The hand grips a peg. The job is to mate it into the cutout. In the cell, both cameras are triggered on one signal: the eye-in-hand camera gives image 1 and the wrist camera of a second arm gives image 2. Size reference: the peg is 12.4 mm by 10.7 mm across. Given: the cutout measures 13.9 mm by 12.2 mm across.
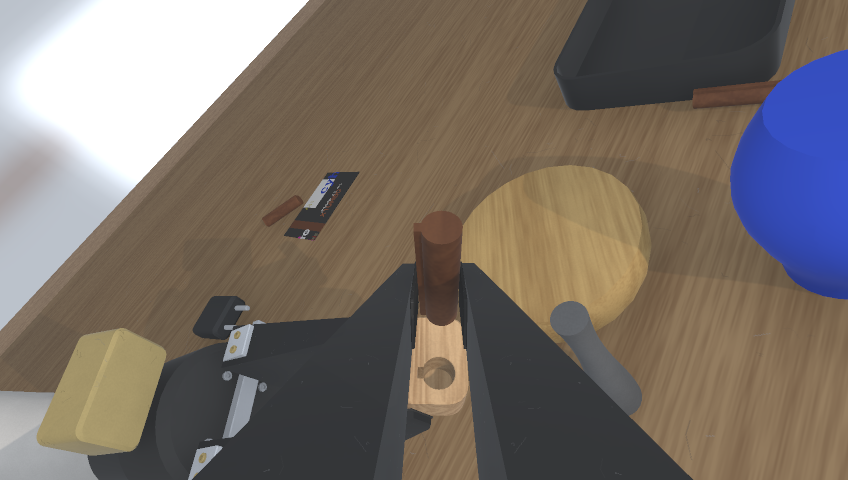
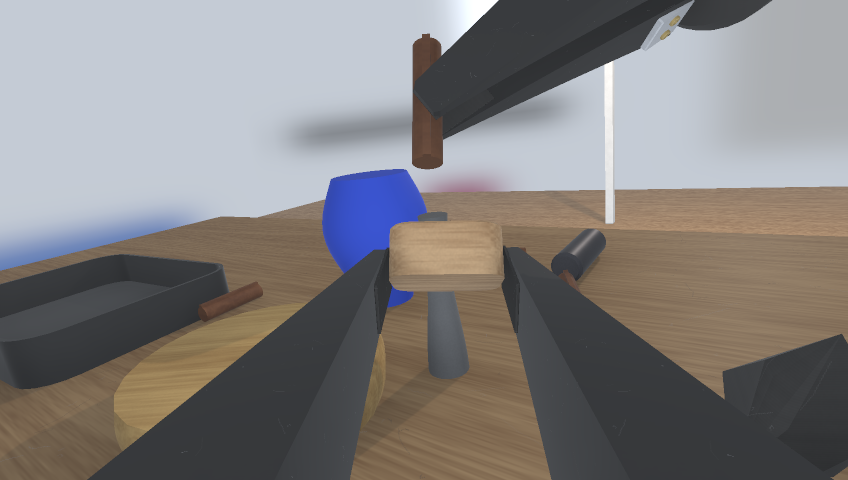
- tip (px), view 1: x=441, y=311
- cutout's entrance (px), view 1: x=438, y=372
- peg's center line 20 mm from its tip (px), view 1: x=441, y=280
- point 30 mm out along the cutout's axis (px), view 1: x=442, y=339
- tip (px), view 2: x=427, y=163
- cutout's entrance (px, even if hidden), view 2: x=463, y=236
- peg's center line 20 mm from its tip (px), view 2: x=427, y=111
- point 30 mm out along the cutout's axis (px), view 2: x=460, y=153
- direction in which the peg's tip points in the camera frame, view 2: [0.00, 0.97, -0.25]
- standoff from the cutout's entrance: 26.7 mm
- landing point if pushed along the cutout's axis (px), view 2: x=427, y=237
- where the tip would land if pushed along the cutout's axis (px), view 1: x=438, y=343

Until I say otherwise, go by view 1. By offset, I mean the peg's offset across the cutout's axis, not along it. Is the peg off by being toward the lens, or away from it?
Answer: Away from the lens, 11.5 mm.

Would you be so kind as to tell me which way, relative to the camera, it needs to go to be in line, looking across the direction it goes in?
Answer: Toward the camera

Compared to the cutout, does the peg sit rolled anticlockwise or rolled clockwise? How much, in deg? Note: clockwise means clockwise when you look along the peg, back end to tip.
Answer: 0°

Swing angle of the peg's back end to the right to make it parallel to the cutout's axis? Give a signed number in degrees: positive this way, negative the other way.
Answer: +2

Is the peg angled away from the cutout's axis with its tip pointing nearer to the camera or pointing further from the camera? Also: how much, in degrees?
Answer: 0°

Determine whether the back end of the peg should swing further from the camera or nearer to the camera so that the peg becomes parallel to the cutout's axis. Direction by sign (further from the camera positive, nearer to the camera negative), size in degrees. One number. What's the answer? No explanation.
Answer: 0
